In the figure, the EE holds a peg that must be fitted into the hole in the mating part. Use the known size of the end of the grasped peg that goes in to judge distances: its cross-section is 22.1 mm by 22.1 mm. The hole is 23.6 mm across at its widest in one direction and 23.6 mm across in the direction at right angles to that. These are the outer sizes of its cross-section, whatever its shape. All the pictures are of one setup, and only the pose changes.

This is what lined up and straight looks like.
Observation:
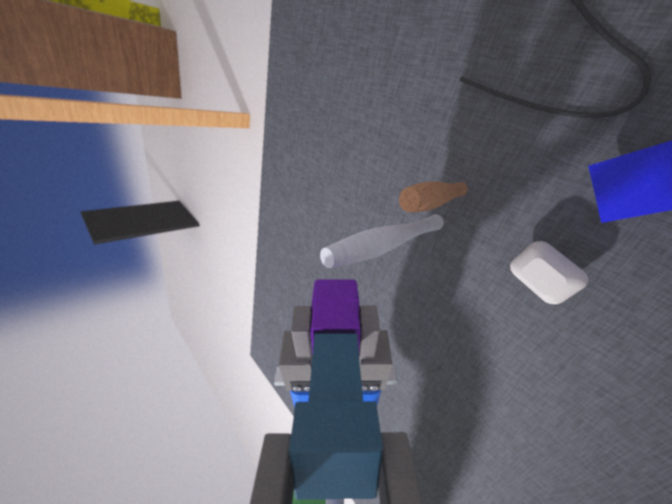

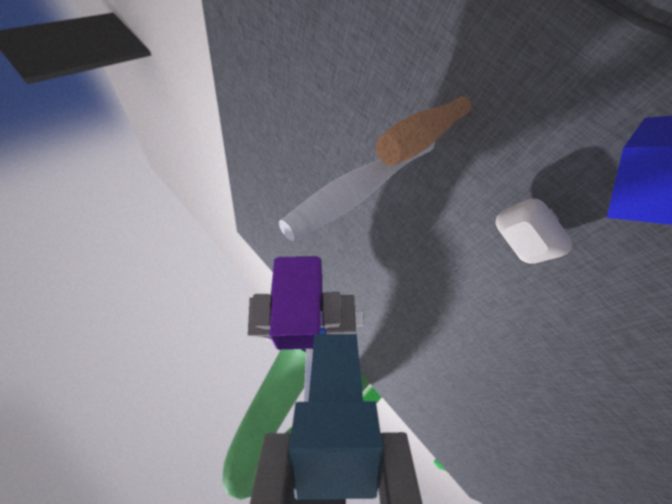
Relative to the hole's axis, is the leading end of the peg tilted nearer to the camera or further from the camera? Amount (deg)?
Further, 29°

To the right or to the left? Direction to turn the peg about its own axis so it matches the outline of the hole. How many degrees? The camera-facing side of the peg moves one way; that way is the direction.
0°

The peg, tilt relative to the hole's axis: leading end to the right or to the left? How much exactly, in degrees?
Right, 3°

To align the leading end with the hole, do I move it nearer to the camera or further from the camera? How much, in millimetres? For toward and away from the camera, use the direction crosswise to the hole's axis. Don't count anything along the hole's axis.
Further, 4.3 mm
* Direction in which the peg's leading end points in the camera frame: [-0.01, -0.45, 0.89]

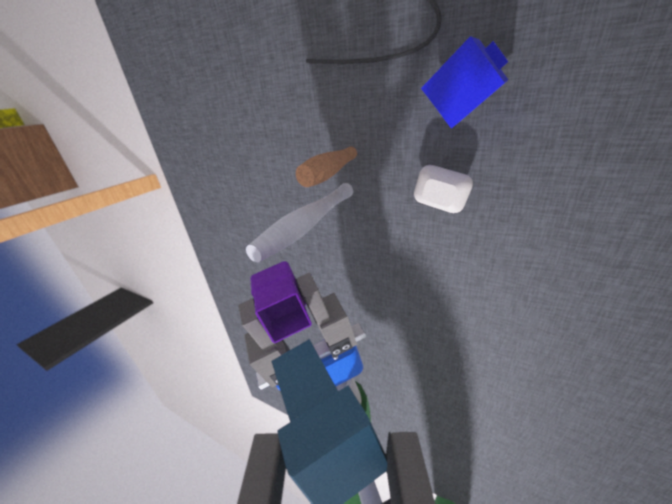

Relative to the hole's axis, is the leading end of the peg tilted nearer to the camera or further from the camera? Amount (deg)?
Further, 1°

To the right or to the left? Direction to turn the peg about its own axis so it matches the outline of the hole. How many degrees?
0°

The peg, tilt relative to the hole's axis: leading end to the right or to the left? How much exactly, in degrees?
Left, 6°

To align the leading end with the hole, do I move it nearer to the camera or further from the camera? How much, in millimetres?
Nearer, 13.5 mm
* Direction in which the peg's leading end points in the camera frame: [-0.38, -0.31, 0.87]

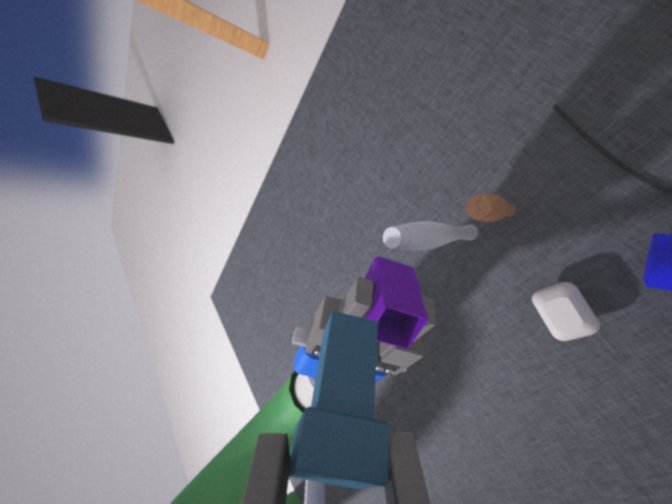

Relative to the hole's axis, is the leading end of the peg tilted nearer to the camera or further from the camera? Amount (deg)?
Nearer, 16°

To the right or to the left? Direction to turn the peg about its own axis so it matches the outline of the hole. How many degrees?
Right, 5°

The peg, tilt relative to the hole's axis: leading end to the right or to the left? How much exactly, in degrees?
Right, 8°

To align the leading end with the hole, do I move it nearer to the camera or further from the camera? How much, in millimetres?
Further, 16.0 mm
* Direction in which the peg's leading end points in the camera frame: [0.12, -0.75, 0.65]

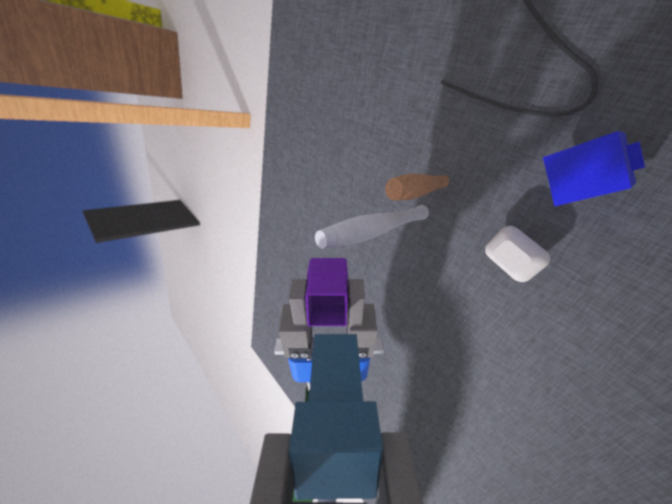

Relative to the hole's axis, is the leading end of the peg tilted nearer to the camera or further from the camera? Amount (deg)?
0°

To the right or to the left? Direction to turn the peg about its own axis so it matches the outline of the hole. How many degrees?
0°

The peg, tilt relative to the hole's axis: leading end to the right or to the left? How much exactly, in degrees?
0°

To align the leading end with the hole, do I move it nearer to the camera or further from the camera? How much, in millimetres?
Nearer, 0.2 mm
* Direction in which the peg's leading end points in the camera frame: [-0.01, -0.45, 0.89]

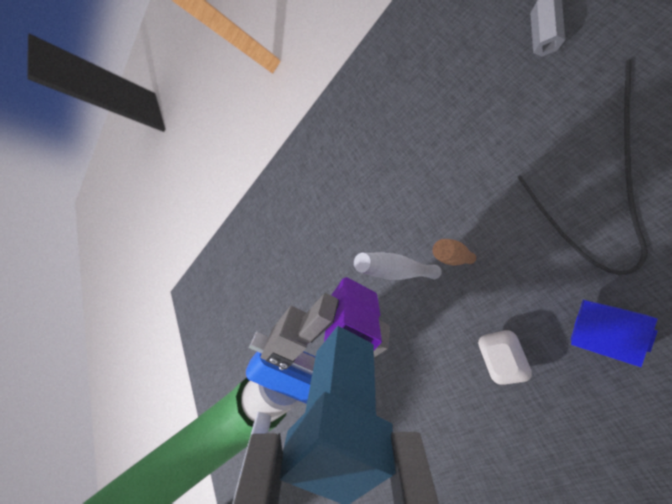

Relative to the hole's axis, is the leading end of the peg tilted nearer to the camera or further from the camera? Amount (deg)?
Nearer, 1°

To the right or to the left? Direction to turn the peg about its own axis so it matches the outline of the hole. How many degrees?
Left, 1°

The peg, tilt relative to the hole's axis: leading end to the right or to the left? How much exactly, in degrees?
Right, 3°

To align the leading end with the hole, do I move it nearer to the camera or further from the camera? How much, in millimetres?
Further, 10.3 mm
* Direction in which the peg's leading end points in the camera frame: [0.08, -0.48, 0.87]
